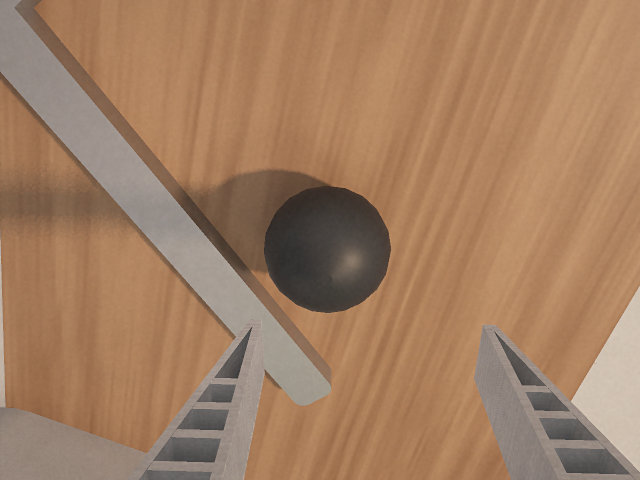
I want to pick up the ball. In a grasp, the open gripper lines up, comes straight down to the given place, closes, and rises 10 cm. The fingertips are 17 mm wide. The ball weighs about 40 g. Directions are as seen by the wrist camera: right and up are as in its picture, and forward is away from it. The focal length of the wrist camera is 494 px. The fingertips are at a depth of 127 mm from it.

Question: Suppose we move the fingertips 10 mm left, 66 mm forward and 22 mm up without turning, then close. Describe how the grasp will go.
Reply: It's held firmly, and lifts cleanly.

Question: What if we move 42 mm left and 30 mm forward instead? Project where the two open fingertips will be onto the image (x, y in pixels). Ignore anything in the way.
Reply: [141, 326] and [314, 330]

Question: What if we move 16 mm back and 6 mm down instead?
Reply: [255, 388] and [501, 395]

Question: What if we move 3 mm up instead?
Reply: [263, 335] and [478, 340]

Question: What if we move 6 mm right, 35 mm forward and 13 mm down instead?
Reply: [292, 361] and [460, 365]
